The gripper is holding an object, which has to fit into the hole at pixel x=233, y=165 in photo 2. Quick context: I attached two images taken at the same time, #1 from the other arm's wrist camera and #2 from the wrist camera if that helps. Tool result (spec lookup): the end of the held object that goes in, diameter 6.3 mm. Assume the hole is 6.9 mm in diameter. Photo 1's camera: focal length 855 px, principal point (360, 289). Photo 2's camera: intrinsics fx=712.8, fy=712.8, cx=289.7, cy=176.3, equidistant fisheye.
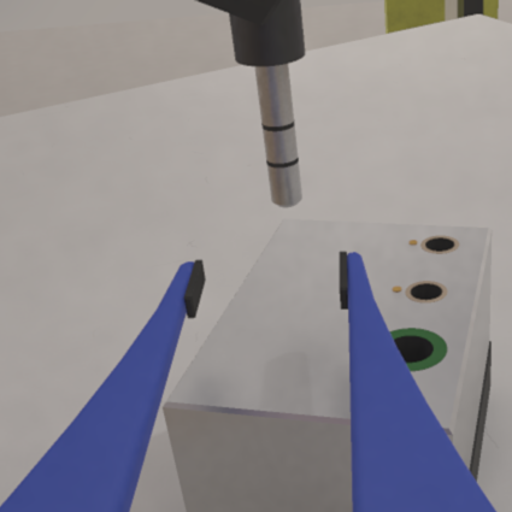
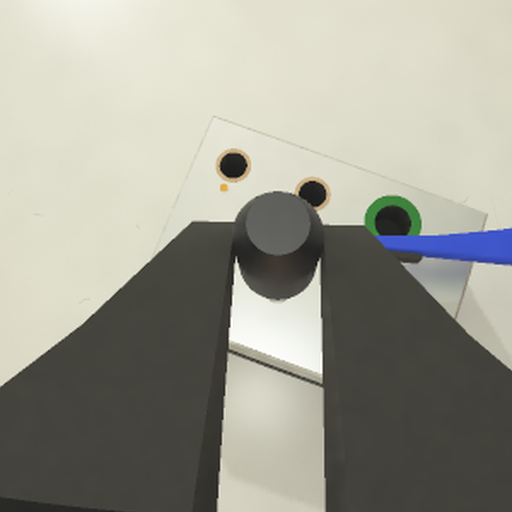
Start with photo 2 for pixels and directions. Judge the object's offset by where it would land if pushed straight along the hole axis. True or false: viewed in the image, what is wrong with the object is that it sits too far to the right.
True
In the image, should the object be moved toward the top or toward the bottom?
Top
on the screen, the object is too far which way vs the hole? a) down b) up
a
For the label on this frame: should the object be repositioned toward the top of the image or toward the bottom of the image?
Top
